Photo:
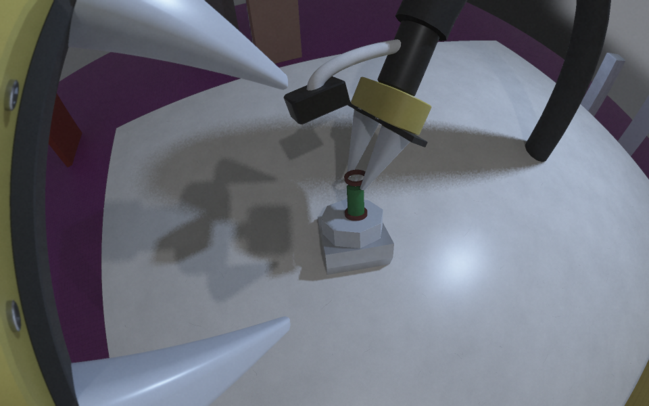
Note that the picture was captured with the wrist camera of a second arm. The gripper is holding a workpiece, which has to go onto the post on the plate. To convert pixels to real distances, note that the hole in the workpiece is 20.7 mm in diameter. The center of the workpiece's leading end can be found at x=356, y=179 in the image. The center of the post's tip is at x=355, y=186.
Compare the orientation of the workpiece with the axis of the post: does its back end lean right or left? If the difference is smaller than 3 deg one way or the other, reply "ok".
ok
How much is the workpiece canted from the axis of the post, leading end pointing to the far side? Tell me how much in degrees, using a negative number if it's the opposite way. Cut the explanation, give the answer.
8
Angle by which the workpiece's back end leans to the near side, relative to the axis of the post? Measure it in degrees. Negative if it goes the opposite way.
8
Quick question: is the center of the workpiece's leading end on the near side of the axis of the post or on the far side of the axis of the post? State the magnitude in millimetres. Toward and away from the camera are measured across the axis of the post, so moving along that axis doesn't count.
Can't tell exactly from this view: probably between 2 mm to the far side and 13 mm to the far side. A closer look or another angle would help.
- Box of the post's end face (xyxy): [346, 182, 363, 190]
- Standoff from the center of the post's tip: 7 mm
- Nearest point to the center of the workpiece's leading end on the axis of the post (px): x=355, y=181
